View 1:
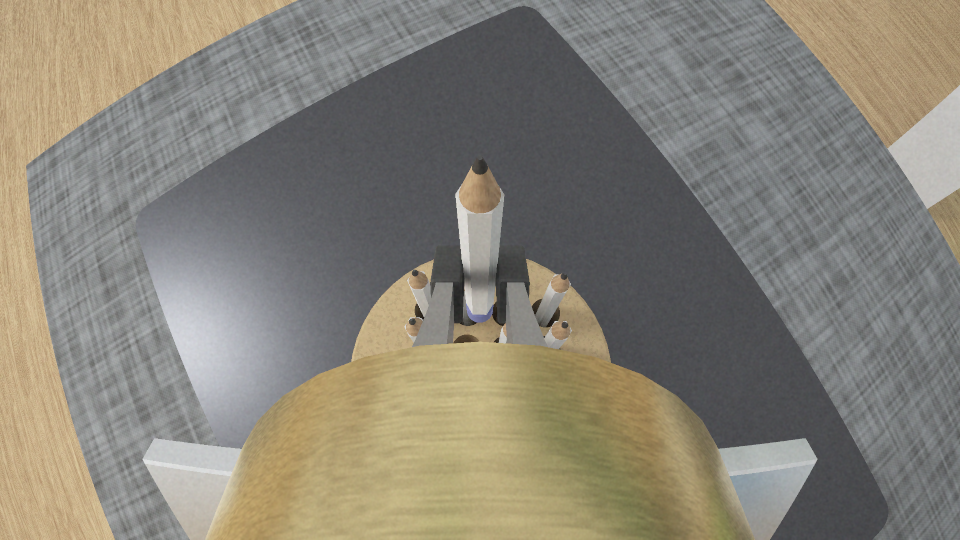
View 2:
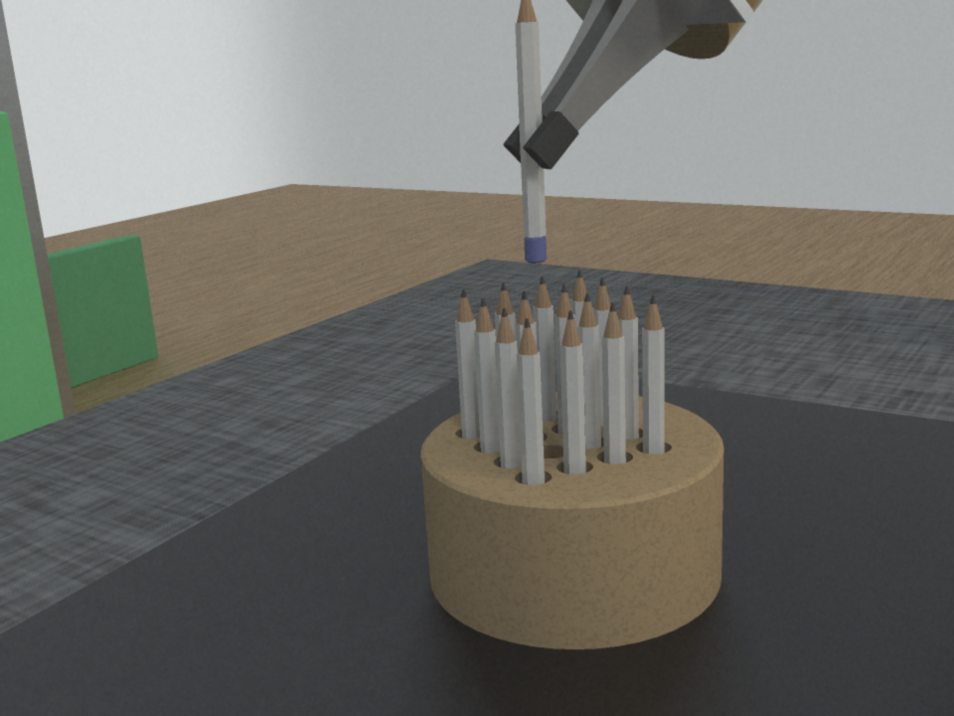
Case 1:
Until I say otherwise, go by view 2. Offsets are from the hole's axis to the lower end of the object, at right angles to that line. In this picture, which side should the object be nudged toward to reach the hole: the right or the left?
It should be nudged toward the right.
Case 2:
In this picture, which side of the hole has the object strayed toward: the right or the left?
It has strayed toward the left.
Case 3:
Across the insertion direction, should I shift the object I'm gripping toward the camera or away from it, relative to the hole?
I should shift it toward the camera.
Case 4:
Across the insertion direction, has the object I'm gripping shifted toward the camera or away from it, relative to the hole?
It has shifted away from the camera.
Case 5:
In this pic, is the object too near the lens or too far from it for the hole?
Too far
